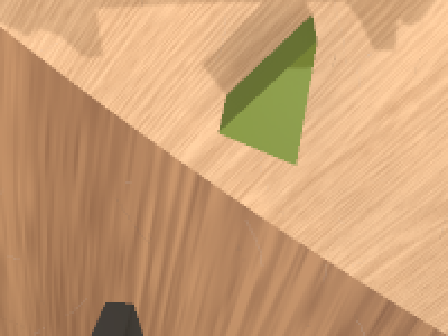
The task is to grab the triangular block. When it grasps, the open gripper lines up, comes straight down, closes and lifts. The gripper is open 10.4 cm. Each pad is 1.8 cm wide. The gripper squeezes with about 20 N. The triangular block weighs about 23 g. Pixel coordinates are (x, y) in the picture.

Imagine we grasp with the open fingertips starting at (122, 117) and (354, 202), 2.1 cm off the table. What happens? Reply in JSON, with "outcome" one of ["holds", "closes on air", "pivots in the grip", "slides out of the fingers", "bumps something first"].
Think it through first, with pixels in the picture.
Way in: clear.
Between the pads: nothing. They close 0.5 cm to the side of it.
Answer: {"outcome": "closes on air"}
